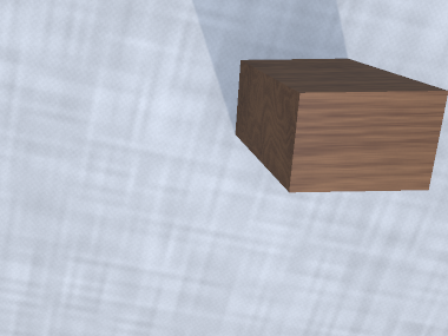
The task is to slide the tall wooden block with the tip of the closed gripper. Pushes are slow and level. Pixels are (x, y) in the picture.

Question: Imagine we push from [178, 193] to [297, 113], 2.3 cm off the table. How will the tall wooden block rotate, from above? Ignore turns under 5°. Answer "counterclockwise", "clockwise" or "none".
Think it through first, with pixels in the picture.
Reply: In the picture, it goes mostly right.
The center of mass is at [322, 116]. Projected to the push's height, it's at [306, 107].
The push's line passes through the center of mass.
Pushing right, through the center of mass, slides it with almost no turn.
Answer: none
